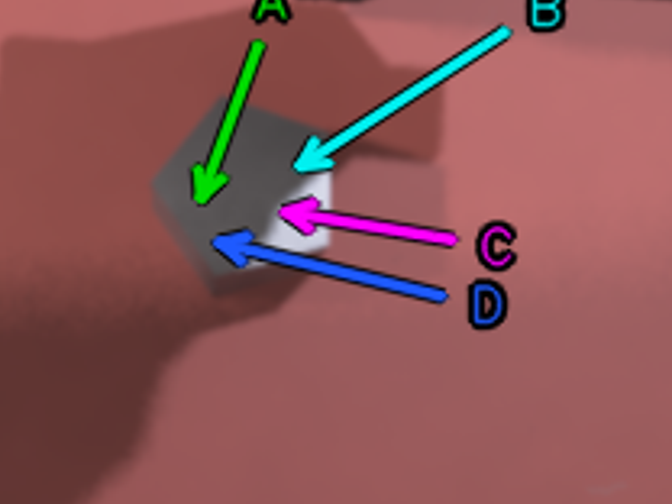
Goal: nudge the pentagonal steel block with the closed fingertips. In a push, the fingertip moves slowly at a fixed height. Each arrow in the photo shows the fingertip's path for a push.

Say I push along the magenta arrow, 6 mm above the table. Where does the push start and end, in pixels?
From (451, 239) to (285, 211)

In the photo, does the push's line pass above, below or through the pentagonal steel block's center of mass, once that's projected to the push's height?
Through it

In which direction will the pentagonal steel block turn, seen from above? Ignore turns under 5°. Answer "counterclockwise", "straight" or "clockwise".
straight
